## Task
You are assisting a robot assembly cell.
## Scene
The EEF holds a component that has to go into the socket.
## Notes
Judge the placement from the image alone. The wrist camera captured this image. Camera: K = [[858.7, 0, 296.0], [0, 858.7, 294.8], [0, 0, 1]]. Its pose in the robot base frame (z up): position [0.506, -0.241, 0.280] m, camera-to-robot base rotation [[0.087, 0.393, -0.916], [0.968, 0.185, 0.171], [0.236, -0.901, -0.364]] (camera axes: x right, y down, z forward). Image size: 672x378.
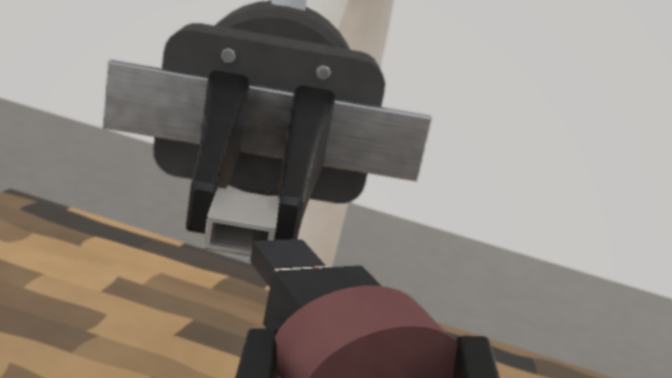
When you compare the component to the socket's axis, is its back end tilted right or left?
Right
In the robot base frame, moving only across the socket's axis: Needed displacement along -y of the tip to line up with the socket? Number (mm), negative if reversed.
+8
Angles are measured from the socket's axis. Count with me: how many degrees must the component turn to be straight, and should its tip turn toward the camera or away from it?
7 degrees, away from the camera.
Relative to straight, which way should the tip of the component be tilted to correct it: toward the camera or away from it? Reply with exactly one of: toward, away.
away
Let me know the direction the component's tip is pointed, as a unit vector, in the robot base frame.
[-0.93, -0.36, 0.09]
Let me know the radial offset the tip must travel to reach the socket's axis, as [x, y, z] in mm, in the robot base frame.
[-0.9, -8.5, -0.5]
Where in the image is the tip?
[275, 249]
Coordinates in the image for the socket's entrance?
[239, 238]
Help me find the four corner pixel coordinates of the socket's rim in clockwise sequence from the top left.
[212, 222], [269, 231], [265, 253], [209, 244]
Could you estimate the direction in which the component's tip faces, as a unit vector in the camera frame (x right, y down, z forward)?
[-0.41, -0.52, 0.75]
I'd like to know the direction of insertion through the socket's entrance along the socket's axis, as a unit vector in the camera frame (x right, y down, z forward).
[0.02, -0.39, 0.92]
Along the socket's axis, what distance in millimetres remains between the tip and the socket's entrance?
3 mm
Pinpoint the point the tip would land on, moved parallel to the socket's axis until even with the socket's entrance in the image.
[276, 244]
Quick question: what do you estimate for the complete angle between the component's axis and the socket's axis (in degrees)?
28
